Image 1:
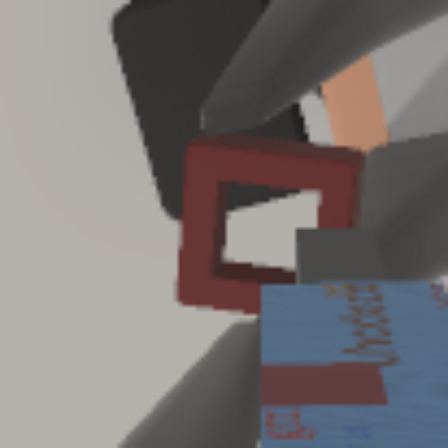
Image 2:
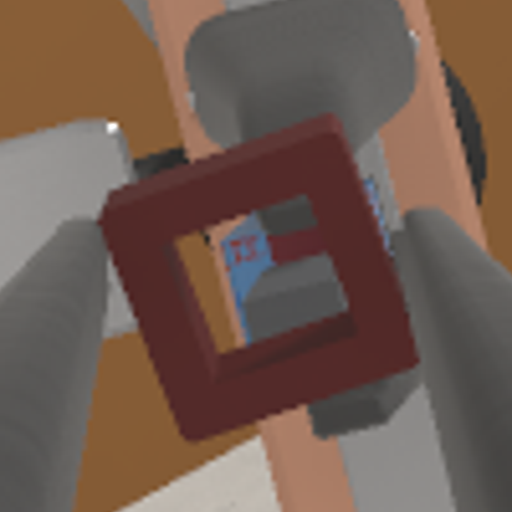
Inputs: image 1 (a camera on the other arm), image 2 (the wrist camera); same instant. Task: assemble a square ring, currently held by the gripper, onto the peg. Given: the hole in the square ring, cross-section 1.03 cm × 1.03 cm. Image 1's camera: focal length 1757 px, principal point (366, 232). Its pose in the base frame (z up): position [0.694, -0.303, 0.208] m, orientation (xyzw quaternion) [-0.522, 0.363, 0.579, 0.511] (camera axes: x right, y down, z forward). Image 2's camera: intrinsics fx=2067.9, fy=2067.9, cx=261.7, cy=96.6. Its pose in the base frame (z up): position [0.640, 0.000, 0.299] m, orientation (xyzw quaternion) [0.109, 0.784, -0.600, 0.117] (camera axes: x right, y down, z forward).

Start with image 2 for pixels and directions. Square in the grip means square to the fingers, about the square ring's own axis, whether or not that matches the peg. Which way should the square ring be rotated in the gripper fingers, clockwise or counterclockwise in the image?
Clockwise
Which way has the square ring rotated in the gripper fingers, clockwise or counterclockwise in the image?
Counterclockwise
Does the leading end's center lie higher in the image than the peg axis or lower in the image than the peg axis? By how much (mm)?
Higher, 6.2 mm
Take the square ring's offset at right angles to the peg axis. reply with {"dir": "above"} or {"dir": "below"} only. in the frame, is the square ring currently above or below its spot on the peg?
{"dir": "above"}
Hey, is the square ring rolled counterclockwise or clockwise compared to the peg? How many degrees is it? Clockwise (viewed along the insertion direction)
Counterclockwise, 6°
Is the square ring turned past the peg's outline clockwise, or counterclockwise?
counterclockwise
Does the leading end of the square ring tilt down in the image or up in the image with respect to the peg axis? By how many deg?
Up, 11°
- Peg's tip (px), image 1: (334, 264)
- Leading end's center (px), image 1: (264, 235)
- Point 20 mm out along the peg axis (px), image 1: (326, 216)
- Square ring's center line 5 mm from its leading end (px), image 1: (273, 222)
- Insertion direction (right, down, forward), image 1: [0.06, 0.24, -0.97]
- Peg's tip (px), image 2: (300, 337)
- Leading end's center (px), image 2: (262, 263)
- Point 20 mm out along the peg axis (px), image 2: (288, 373)
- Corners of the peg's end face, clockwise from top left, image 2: (241, 302), (335, 278), (360, 373), (265, 397)
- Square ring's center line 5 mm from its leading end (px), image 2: (260, 284)
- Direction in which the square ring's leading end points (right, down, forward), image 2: [0.03, -0.19, 0.98]
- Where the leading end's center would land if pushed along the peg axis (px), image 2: (269, 254)
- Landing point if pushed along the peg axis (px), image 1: (264, 258)
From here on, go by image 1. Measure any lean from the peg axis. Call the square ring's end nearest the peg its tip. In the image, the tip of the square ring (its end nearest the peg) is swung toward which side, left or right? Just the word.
left
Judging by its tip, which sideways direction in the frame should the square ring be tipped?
Right
